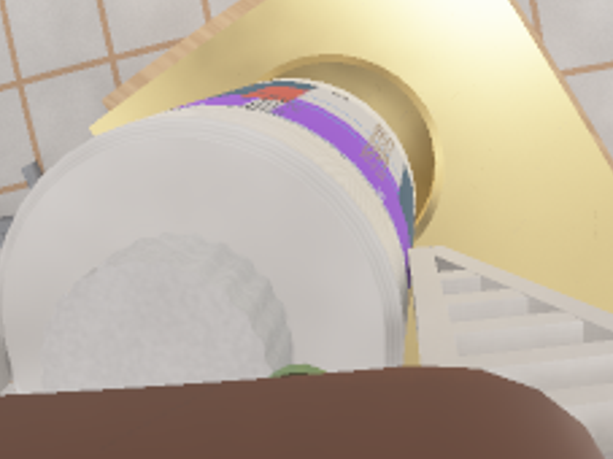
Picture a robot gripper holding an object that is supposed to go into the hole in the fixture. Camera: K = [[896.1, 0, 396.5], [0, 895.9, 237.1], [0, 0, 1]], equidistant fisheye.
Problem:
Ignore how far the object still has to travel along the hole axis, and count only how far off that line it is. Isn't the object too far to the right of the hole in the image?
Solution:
No
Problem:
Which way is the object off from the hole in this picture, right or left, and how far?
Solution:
Left, 5.1 mm
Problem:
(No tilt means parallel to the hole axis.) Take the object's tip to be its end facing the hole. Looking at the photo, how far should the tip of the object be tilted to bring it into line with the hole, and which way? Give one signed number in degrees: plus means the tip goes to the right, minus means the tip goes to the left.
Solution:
-3°
